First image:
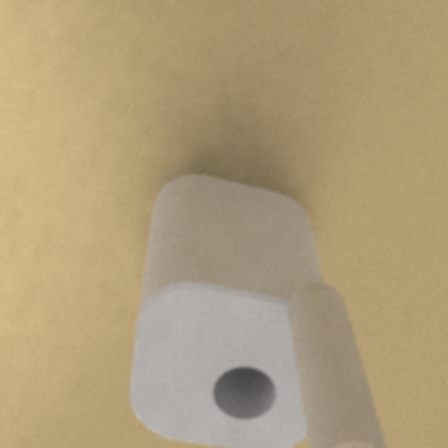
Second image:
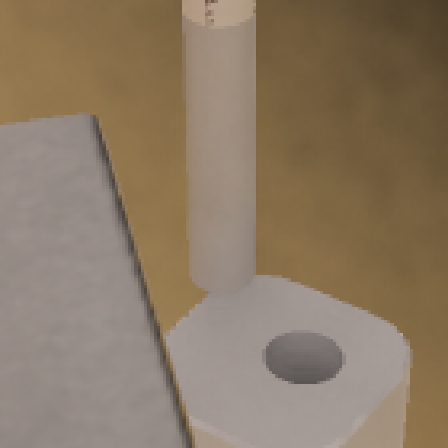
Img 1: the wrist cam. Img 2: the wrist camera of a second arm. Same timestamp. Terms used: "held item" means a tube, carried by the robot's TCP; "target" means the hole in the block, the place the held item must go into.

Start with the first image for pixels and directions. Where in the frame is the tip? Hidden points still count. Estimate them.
(315, 308)

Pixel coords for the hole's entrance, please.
(244, 393)

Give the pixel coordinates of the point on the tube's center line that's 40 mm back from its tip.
(342, 424)

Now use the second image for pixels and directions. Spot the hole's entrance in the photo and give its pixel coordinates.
(303, 357)

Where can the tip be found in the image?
(222, 275)

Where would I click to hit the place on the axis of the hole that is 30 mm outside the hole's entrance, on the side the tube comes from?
(310, 210)

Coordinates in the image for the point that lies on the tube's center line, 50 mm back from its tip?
(219, 23)

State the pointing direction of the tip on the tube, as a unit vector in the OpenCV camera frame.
[0.04, 0.82, 0.57]

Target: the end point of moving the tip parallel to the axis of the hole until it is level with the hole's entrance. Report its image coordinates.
(222, 276)

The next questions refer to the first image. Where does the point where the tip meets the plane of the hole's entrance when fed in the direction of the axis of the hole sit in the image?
(315, 307)

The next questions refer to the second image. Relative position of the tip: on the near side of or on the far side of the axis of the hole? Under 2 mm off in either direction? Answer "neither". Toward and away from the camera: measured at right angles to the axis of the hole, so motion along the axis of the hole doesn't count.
far side

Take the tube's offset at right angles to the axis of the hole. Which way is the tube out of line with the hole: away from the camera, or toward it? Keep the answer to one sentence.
It is out of line away from the camera.

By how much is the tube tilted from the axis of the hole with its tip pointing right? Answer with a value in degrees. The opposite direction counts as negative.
1

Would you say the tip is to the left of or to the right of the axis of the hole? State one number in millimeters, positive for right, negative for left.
-14.0

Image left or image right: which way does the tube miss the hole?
Image left

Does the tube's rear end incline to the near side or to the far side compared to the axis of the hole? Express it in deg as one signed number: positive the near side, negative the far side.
-1

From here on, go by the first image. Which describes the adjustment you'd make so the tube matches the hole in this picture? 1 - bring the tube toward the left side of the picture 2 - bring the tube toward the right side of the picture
1

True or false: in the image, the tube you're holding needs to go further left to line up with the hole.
True

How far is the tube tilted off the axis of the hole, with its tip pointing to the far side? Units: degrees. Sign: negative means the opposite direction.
1

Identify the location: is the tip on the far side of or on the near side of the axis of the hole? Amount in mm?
near side, 18.5 mm

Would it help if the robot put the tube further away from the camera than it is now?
Yes
